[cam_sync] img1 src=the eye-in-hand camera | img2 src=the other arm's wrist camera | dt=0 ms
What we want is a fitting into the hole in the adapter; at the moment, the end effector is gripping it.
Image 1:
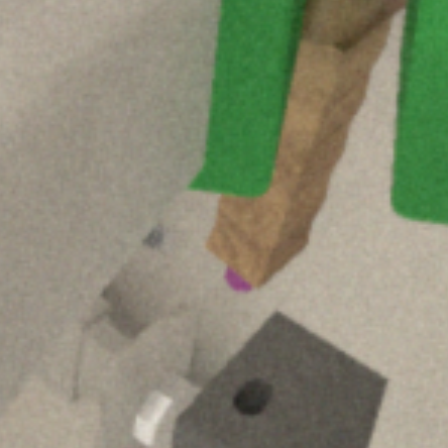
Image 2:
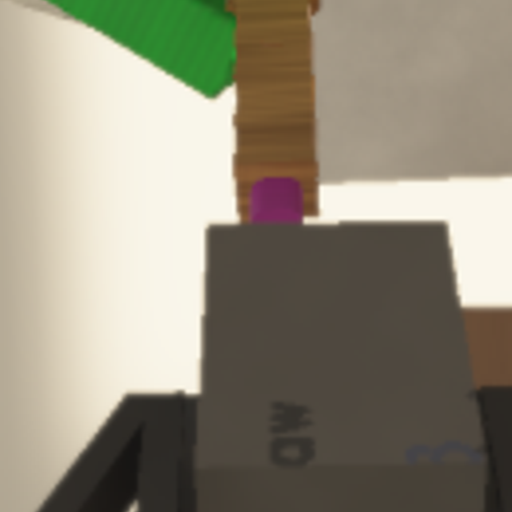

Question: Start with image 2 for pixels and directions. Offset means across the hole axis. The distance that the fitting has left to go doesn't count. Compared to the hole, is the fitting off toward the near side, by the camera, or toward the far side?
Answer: Toward the far side, 3.1 mm.
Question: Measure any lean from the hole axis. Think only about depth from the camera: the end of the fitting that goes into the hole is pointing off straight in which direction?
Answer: Away from the camera
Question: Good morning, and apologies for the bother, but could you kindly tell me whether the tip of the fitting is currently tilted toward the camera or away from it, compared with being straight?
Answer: Away
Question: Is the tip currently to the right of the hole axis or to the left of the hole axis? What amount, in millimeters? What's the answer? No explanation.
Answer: Left, 2.0 mm
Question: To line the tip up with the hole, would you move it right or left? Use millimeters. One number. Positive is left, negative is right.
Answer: -2.0
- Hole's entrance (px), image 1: (253,397)
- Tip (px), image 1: (245,275)
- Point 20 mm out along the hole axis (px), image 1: (275,291)
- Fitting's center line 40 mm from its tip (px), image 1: (333,29)
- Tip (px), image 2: (277,222)
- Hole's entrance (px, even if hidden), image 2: (299,321)
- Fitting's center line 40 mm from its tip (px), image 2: (274,16)
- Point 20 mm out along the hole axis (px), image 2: (295,207)
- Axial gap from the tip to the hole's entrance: 22.1 mm
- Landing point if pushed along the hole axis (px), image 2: (279,349)
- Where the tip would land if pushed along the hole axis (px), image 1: (223,393)
